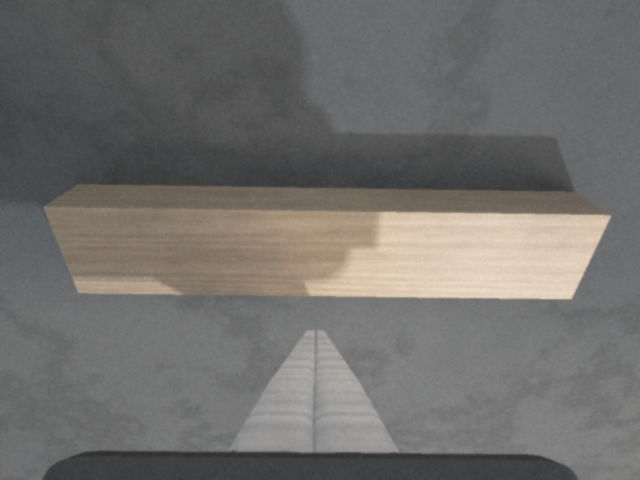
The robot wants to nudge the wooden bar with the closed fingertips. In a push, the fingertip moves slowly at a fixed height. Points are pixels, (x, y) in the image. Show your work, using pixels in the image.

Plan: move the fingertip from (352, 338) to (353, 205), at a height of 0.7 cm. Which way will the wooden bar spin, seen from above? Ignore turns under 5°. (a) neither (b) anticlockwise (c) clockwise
Center of mass: (327, 242)
Looking along the push, its line passes 0.9 cm right of the center of mass.
Pushing on the right turns it counterclockwise.
Answer: b
